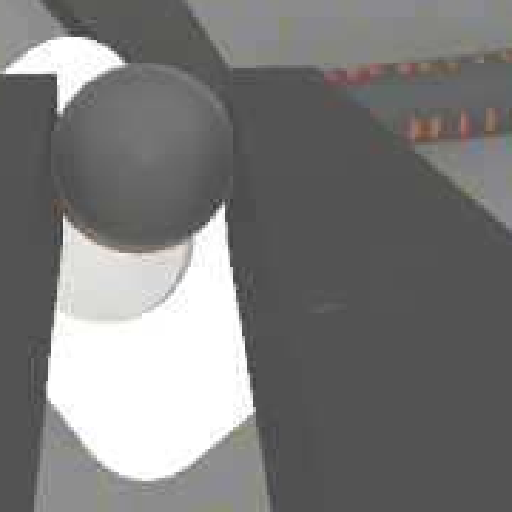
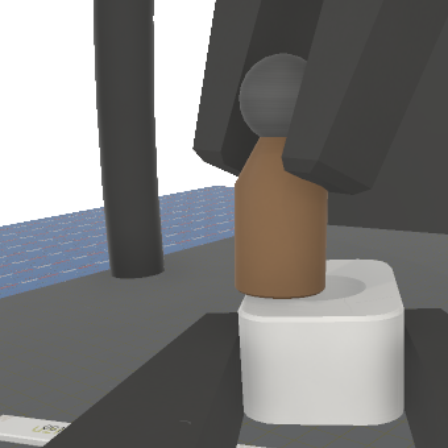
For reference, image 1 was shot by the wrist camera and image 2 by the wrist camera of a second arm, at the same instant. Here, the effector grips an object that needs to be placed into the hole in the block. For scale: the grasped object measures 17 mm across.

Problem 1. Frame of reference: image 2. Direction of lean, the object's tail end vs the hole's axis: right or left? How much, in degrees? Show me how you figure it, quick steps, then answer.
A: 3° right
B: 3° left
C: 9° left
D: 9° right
Leading end at (279, 288)
30 mm back along its center line: (281, 125)
If it were straight, that would be at (273, 125)
The difference has a component of 8.6 px right
At about 5.63 px/mm, that's 8.6 / 5.63 = 1.5 mm
Its tail end leans asin(1.5 / 30) = 3° that way, so its leading end points left
Final answer: A
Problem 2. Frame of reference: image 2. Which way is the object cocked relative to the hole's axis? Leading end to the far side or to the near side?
near side
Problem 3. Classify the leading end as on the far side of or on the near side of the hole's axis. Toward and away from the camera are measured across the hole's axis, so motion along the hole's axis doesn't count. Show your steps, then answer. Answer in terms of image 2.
Leading end at (279, 288), hole at (315, 287)
Gap along the axis ≈ 0.6 mm
Pushed straight in, it lands at (279, 291)
Its miss has a component of 3.7 px to the near side
Scale that way ≈ 1.37 px/mm
Offset = 3.7 / 1.37 = 2.7 mm
Final answer: near side
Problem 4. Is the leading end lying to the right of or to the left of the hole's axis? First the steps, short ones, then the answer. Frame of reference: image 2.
Leading end at (279, 288), hole at (315, 287)
Gap along the axis ≈ 0.6 mm
Pushed straight in, it lands at (279, 291)
Its miss has a component of 35.7 px left
Scale that way ≈ 5.3 px/mm
Offset = 35.7 / 5.3 = 6.7 mm
Final answer: left
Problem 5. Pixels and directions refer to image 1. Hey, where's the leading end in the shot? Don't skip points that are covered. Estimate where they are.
(132, 168)
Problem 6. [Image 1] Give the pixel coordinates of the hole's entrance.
(102, 231)
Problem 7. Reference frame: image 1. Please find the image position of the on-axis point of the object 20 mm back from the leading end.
(138, 161)
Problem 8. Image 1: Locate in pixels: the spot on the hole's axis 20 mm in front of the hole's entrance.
(107, 220)
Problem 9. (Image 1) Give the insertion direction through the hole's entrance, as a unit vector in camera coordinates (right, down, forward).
[0.10, 0.16, 0.98]
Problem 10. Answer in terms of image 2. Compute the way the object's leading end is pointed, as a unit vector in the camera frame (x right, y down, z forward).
[0.01, 0.97, 0.23]
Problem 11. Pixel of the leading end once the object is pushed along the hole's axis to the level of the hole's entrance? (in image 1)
(132, 168)
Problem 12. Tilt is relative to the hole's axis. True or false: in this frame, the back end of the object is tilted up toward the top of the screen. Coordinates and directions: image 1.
False
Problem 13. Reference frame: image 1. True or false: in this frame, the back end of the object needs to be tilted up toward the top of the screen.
True
